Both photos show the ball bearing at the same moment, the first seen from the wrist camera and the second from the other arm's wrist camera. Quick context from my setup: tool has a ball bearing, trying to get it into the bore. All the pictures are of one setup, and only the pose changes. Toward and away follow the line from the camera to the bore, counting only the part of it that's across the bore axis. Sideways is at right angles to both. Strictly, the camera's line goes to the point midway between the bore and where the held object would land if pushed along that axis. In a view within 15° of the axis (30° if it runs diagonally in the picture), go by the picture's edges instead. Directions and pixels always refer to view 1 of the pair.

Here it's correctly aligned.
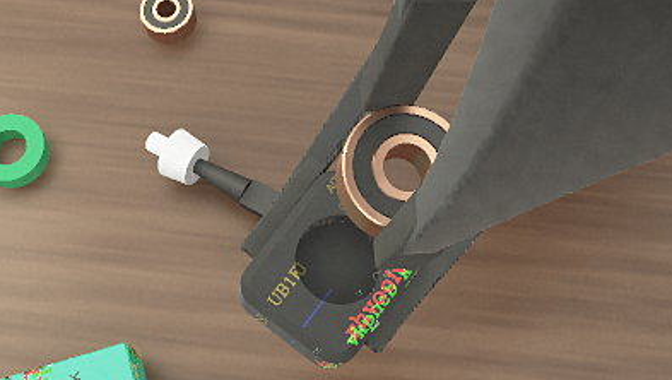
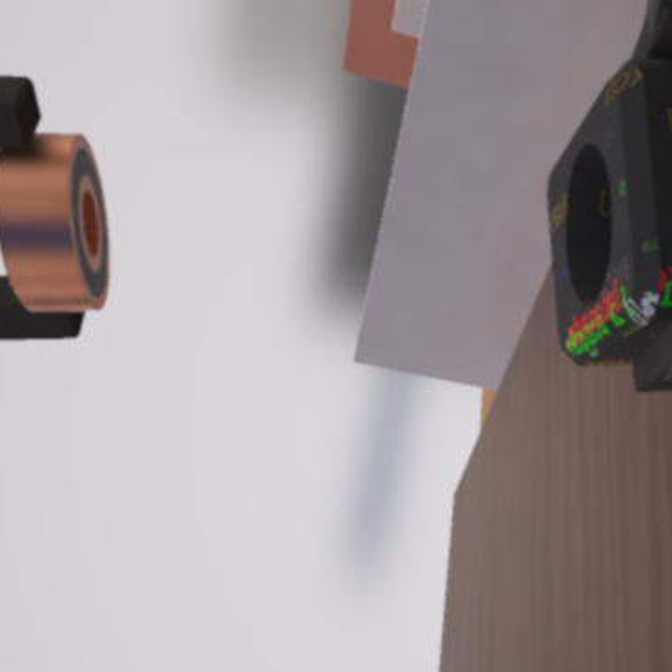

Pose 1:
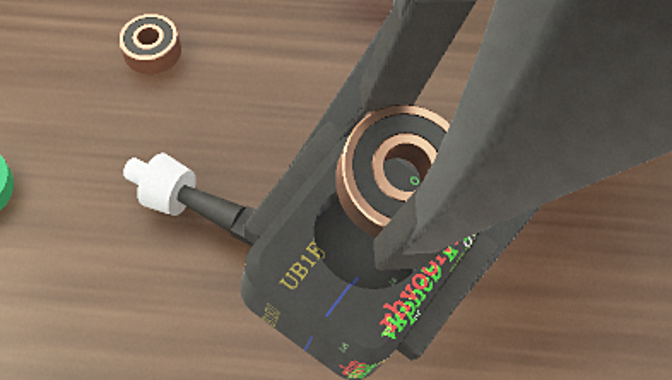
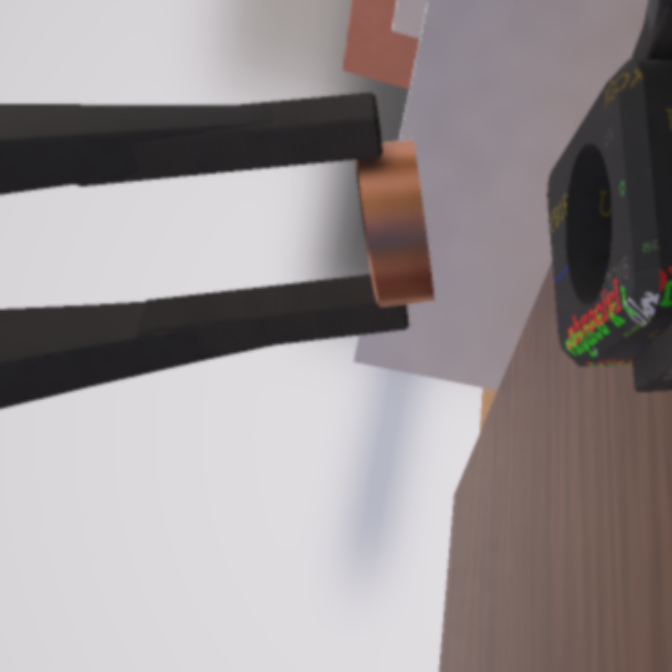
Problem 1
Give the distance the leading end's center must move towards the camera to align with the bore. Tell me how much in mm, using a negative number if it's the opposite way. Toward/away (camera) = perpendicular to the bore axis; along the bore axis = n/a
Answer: 0.2
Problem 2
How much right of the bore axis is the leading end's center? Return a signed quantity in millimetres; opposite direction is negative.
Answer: -0.4
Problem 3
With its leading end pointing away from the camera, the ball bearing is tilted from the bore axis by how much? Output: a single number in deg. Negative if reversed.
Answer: 9
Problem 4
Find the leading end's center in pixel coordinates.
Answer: (397, 181)

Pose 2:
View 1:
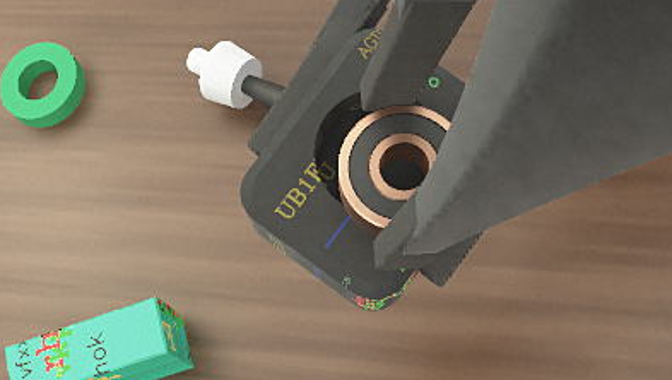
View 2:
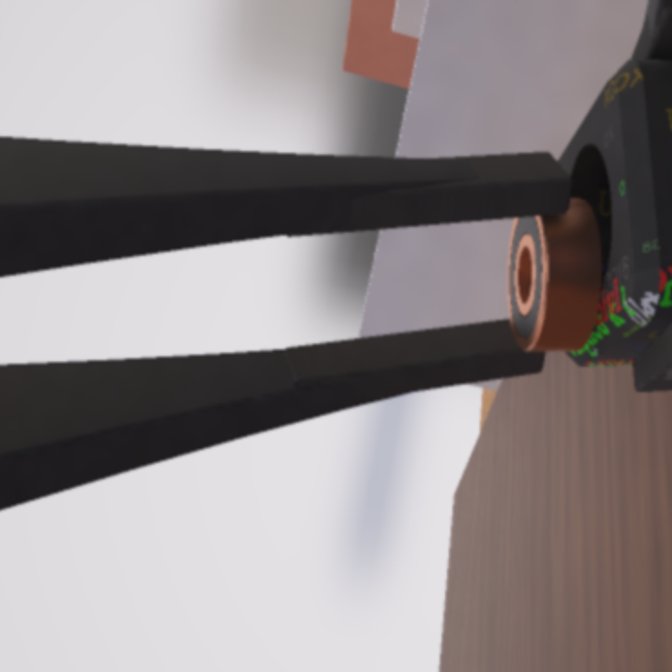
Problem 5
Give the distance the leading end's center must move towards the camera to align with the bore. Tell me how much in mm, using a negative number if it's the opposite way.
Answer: -5.2
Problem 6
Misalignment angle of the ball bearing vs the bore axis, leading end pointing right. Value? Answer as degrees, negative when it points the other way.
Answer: 0
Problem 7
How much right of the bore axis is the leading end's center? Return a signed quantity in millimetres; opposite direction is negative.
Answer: 4.5
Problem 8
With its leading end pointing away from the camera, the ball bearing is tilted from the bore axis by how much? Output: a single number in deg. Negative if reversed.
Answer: -2
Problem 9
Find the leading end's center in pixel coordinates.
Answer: (401, 181)
